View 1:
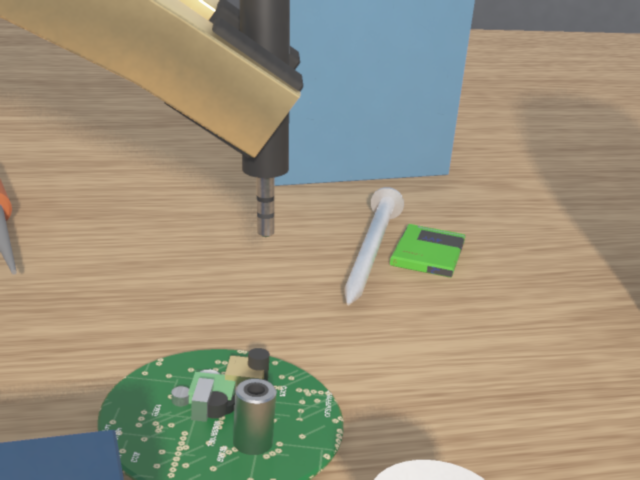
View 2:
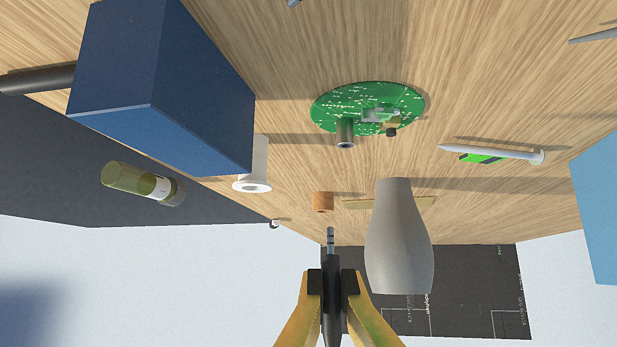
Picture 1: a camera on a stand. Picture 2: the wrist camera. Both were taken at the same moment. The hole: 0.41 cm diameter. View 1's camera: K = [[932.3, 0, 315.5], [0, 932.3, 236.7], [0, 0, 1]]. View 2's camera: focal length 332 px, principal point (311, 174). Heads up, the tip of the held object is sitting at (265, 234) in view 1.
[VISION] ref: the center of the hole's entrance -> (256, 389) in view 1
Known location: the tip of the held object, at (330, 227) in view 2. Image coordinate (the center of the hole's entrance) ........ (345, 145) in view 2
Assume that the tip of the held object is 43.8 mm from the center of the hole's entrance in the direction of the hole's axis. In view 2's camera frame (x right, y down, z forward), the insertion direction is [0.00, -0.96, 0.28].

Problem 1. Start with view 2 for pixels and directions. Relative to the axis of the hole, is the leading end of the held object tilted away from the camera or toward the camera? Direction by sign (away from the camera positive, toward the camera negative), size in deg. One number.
3.4
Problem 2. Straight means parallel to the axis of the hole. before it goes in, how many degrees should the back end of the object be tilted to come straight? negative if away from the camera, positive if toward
-3.4°
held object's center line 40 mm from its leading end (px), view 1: (264, 35)
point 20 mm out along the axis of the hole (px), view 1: (260, 314)
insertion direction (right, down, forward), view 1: [-0.08, 0.90, 0.43]
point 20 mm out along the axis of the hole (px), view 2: (346, 181)
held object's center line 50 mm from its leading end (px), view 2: (332, 336)
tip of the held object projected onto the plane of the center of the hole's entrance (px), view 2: (328, 145)
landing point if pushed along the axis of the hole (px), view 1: (254, 413)
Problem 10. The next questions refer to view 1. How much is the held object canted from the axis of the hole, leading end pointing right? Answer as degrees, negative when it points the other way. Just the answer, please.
3.4
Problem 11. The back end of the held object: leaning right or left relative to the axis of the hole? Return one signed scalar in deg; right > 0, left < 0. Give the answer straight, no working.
-3.4
